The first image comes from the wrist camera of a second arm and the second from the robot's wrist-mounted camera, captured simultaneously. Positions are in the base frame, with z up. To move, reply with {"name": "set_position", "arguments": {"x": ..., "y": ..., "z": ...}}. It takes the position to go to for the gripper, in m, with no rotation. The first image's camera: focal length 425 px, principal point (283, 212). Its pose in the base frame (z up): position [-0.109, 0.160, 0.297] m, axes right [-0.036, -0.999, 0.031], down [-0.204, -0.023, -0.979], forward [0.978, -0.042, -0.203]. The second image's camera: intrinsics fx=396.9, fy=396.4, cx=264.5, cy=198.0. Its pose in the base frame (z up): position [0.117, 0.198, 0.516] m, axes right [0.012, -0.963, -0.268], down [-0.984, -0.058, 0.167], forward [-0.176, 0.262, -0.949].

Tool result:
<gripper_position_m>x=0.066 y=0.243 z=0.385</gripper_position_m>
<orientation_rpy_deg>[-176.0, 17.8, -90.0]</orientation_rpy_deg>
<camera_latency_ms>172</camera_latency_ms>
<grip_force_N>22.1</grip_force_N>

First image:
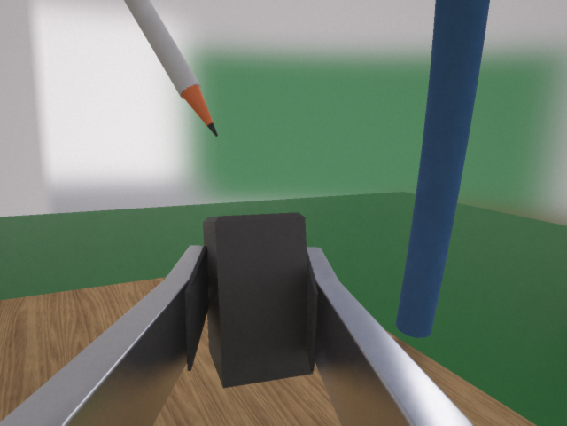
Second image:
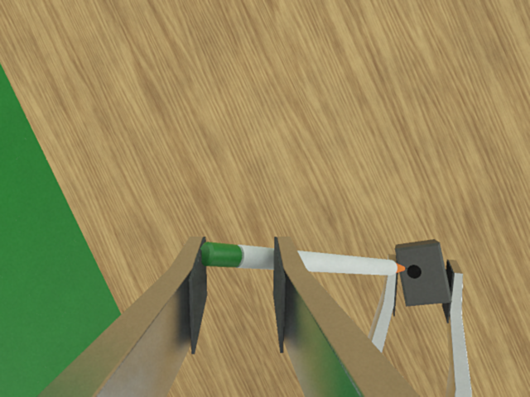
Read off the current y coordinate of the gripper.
0.243 m
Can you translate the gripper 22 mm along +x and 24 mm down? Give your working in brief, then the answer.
Now at x=0.066 y=0.243 z=0.385
Move by x=0.022 y=0.000 z=-0.024
x: 0.066 + 0.022 = 0.088
y: 0.243 + 0.000 = 0.243
z: 0.385 - 0.024 = 0.361
Answer: {"name": "set_position", "arguments": {"x": 0.088, "y": 0.243, "z": 0.361}}
